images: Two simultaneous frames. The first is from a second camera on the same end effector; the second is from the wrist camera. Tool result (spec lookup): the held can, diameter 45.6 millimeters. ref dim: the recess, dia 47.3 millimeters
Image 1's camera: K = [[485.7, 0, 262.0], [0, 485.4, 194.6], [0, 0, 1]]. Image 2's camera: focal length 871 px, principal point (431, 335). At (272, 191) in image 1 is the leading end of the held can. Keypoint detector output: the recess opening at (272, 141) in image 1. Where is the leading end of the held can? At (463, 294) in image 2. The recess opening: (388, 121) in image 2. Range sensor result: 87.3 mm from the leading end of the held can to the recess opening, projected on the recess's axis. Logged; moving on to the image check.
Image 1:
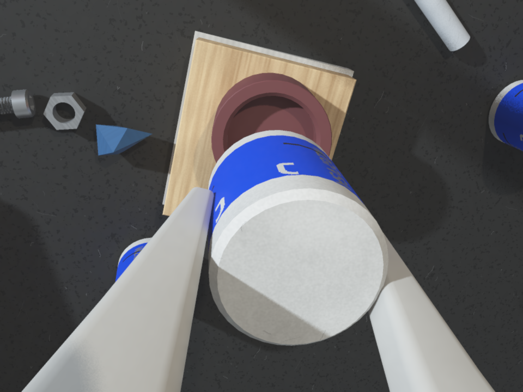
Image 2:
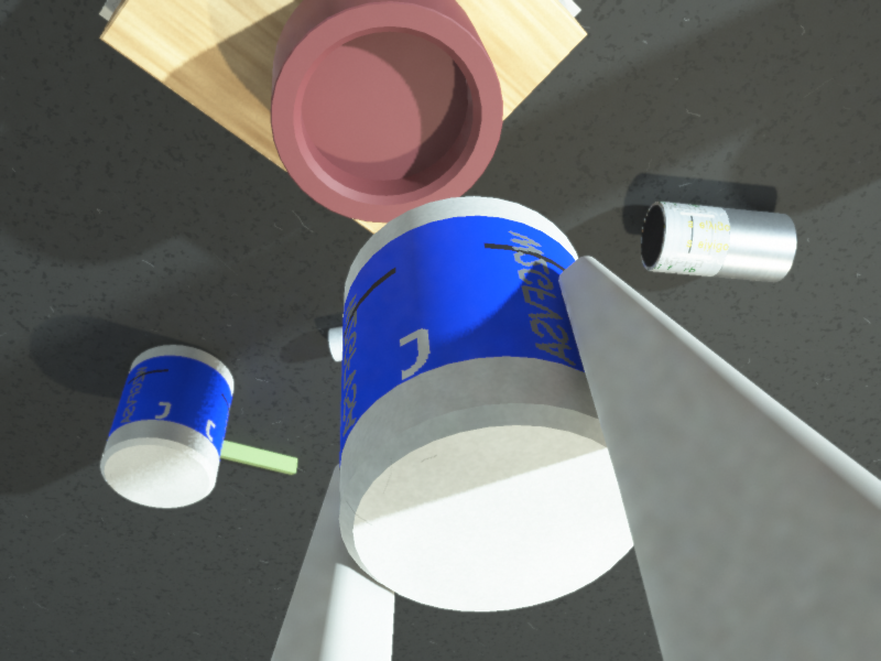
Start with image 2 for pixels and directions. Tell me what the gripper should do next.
Tilt the held can's back end 4° right, pivoting on its leading end. Move the held can 7 mm left and 1 mm away from the camera. Then guide it straight in.

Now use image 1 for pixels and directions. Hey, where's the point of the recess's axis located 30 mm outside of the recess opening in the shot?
(276, 158)

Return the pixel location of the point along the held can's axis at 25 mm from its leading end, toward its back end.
(283, 222)

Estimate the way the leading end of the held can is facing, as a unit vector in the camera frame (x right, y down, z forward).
[-0.11, -0.39, 0.92]

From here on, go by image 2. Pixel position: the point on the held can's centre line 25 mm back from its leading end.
(476, 383)

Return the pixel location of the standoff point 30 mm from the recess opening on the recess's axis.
(398, 171)

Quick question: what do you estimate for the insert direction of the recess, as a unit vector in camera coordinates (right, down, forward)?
[-0.12, -0.60, 0.79]

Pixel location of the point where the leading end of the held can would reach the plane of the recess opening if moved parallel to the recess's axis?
(414, 112)

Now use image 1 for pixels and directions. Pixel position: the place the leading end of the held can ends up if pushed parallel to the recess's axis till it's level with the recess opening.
(261, 132)

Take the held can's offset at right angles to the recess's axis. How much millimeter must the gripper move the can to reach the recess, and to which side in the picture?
5 mm to the right

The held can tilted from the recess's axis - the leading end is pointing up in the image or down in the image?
up
